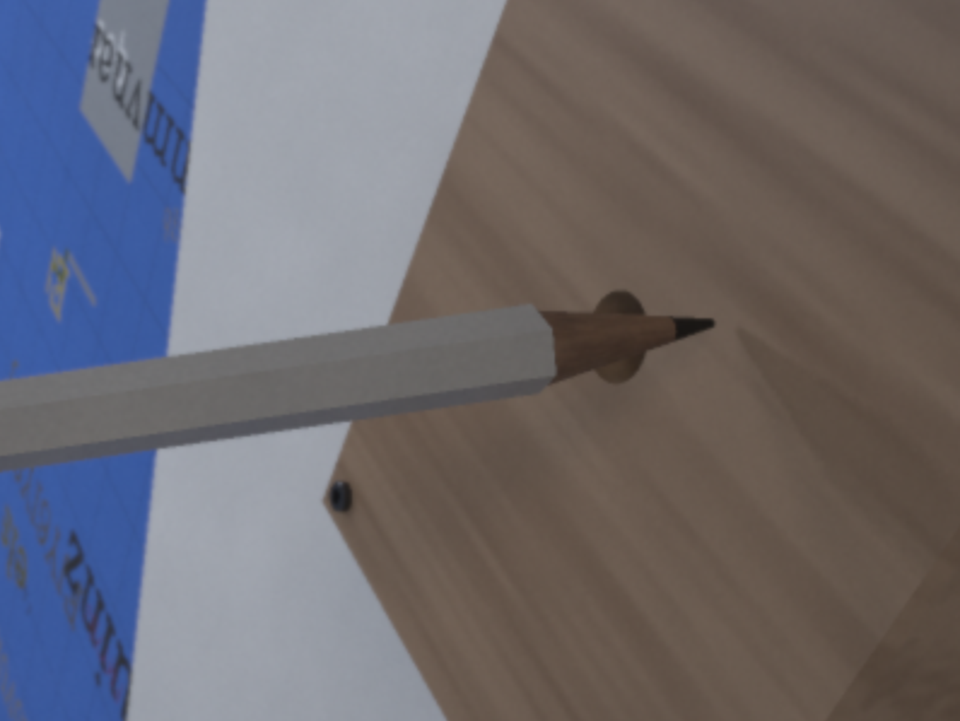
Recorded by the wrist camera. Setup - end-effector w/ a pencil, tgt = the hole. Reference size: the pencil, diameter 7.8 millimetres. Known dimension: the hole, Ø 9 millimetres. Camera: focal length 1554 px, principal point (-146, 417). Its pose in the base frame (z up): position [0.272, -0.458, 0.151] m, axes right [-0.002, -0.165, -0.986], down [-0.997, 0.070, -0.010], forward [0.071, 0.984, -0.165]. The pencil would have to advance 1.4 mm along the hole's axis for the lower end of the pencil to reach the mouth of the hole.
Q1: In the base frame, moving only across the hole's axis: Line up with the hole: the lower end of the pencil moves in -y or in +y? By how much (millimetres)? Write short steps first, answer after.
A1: Move down in the image ≈ 1.4 mm, along [-0.99, 0.14, 0.00]
Move away from the camera ≈ 14.5 mm, along [0.14, 0.99, 0.00]
y: 1.4 × 0.14 + 14.5 × 0.99 = 14.6 mm
So: +y, 14.6 mm
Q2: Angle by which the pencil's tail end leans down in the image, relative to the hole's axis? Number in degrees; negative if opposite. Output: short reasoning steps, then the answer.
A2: Leading end at (712, 323)
50 mm back along its center line: (136, 406)
If it were straight, that would be at (156, 310)
The difference has a component of 98.6 px down in the image
At about 12.05 px/mm, that's 98.6 / 12.05 = 8.2 mm
Its tail end leans asin(8.2 / 50) = 9° that way, so its leading end points up in the image
So: 9
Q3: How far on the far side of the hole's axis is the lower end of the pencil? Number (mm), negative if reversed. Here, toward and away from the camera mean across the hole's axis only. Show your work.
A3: Leading end at (712, 323), hole at (617, 337)
Gap along the axis ≈ 1.4 mm
Pushed straight in, it lands at (726, 323)
Its miss has a component of 108.7 px toward the camera
Scale that way ≈ 7.51 px/mm
Offset = 108.7 / 7.51 = 14.5 mm
So: -14.5
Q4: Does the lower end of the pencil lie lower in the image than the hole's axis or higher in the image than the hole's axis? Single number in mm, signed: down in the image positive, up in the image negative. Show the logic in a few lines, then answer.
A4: Leading end at (712, 323), hole at (617, 337)
Gap along the axis ≈ 1.4 mm
Pushed straight in, it lands at (726, 323)
Its miss has a component of 16.0 px up in the image
Scale that way ≈ 11.08 px/mm
Offset = 16.0 / 11.08 = 1.4 mm
So: -1.4
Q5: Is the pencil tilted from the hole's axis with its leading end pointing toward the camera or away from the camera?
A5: toward
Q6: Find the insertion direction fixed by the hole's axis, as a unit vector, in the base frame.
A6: [0.00, 0.00, -1.00]
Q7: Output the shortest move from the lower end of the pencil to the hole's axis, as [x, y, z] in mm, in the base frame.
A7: [0.6, 14.5, 0.0]
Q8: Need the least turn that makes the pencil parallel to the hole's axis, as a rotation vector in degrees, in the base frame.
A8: [10, 8, 0]
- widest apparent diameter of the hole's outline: 94 px
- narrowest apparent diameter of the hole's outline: 61 px
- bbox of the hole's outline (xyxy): [587, 290, 648, 384]
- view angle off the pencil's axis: 61°
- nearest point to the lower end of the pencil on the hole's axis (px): (604, 337)
